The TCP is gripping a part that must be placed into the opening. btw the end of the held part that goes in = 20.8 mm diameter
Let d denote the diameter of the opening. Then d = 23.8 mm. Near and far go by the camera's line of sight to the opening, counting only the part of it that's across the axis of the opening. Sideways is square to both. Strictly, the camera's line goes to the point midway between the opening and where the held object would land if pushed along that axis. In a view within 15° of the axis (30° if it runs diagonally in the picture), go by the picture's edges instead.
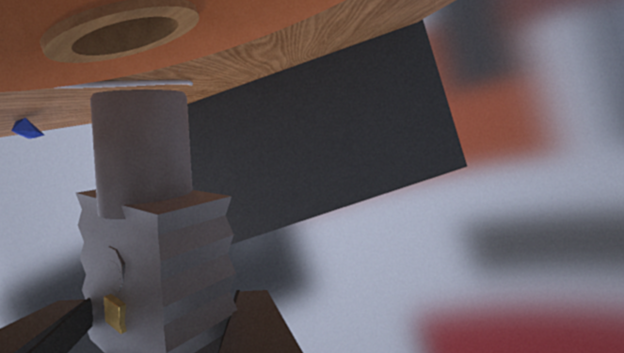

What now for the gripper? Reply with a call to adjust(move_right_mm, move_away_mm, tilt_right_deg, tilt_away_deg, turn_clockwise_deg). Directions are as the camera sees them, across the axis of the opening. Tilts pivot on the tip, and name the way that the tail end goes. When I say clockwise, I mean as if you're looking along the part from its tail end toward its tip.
adjust(1.9, -0.5, 17, -2, 0)
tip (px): [140, 93]
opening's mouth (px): [128, 37]
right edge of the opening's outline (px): [178, 24]
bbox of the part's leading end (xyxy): [92, 89, 184, 97]
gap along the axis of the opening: 13.0 mm
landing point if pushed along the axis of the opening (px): [119, 40]
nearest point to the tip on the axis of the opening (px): [148, 91]
